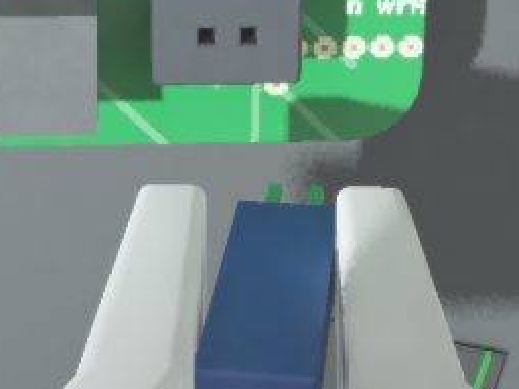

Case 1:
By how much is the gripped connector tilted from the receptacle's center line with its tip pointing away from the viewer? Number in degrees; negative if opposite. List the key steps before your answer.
Tip at (296, 190)
20 mm back along its center line: (271, 318)
If it were straight, that would be at (329, 327)
The difference has a component of 17.9 px toward the viewer
At about 12.51 px/mm, that's 17.9 / 12.51 = 1.4 mm
Its tail end leans asin(1.4 / 20) = 4° that way, so its tip points away from the viewer
Answer: 4

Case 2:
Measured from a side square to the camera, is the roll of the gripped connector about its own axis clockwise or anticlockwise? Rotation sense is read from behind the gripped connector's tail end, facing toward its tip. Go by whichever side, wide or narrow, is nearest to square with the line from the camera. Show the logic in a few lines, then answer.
Across its tip, its midline runs from (269, 188) to (323, 192)
Square to the camera, that would run from (269, 184) to (323, 196)
So it's rolled about 10° anticlockwise
Answer: Anticlockwise

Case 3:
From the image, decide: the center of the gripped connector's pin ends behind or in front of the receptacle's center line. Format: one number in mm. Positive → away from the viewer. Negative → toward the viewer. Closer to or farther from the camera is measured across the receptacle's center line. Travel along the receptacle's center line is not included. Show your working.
Tip at (296, 190), receptacle at (228, 36)
Gap along the axis ≈ 1.8 mm
Pushed straight in, it lands at (293, 180)
Its miss has a component of 154.5 px away from the viewer
Scale that way ≈ 11.01 px/mm
Offset = 154.5 / 11.01 = 14.0 mm
Answer: 14.0

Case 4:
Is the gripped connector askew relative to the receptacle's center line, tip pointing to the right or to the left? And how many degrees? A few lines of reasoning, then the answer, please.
Tip at (296, 190)
20 mm back along its center line: (271, 318)
If it were straight, that would be at (329, 327)
The difference has a component of 55.2 px to the left
At about 14.19 px/mm, that's 55.2 / 14.19 = 3.9 mm
Its tail end leans asin(3.9 / 20) = 11° that way, so its tip points to the right
Answer: Right, 11°

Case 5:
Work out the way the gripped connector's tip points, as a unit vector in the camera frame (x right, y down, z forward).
[0.13, -0.21, 0.97]
